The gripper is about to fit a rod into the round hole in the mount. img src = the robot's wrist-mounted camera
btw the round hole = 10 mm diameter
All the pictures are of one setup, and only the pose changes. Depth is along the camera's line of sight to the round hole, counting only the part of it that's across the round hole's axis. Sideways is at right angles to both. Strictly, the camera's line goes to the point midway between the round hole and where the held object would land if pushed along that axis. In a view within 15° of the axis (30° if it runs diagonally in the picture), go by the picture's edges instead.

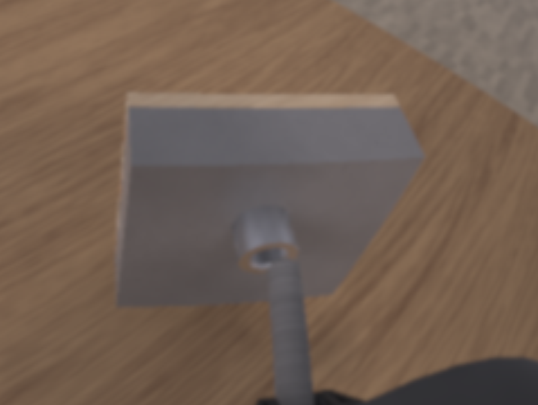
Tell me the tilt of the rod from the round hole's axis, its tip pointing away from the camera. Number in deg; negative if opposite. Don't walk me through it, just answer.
2
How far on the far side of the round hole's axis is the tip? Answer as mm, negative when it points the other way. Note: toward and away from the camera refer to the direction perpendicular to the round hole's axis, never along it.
-11.9

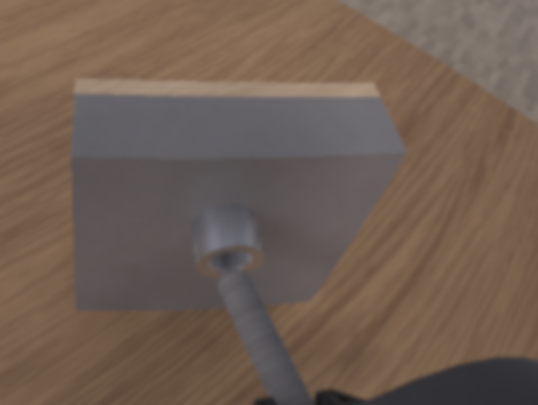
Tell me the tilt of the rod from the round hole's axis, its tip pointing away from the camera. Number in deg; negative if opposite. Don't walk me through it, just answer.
1
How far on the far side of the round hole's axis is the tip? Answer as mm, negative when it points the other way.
1.6

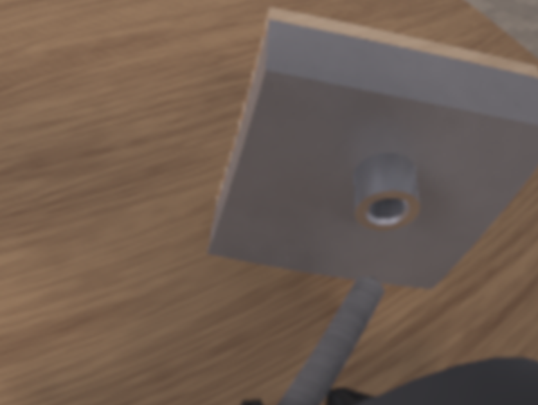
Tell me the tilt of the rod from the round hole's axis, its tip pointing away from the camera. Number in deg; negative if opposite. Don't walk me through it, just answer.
10
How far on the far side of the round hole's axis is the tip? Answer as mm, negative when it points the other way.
13.1

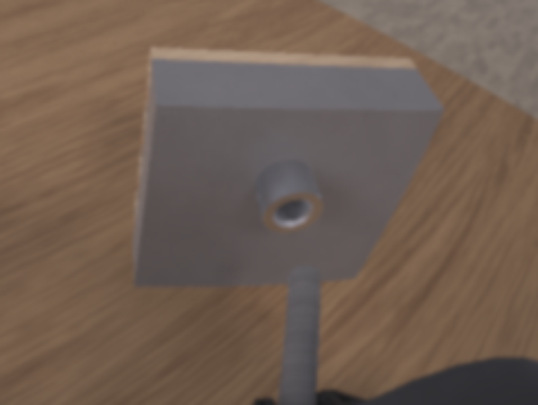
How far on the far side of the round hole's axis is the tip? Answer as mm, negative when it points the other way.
4.5

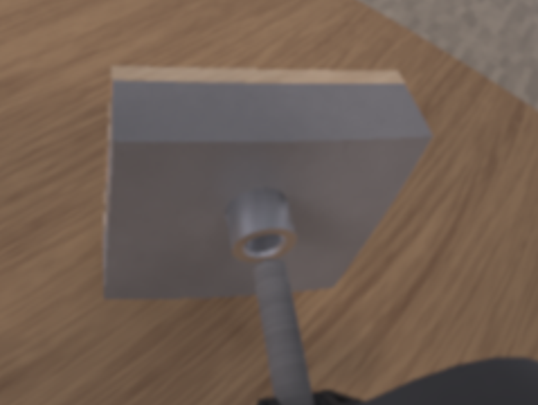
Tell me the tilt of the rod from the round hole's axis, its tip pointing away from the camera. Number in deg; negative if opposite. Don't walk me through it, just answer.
0
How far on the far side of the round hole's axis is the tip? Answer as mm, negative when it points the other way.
0.0

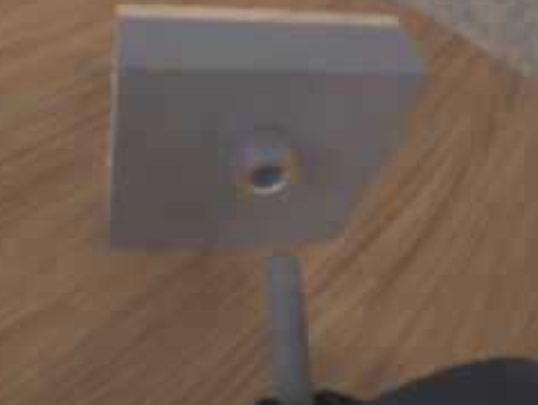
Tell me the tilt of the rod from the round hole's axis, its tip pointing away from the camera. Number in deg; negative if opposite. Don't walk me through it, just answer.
-4
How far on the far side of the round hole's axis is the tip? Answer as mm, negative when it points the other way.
6.3

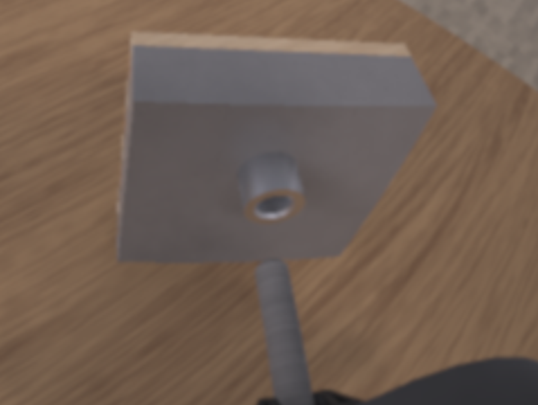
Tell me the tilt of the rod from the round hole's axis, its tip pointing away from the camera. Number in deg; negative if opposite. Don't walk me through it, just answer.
2
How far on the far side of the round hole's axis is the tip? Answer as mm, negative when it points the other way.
0.2

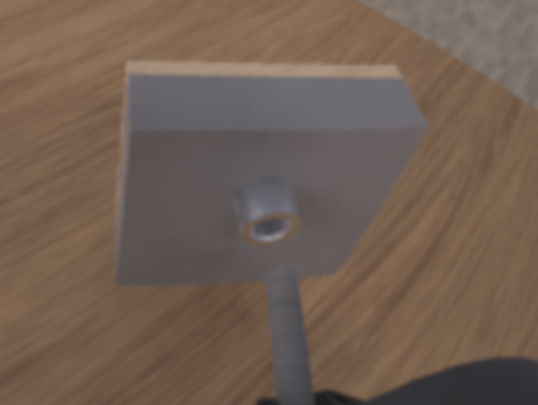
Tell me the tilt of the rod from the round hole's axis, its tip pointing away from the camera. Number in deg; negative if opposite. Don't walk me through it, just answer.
9
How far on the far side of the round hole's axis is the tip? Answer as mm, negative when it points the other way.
0.1
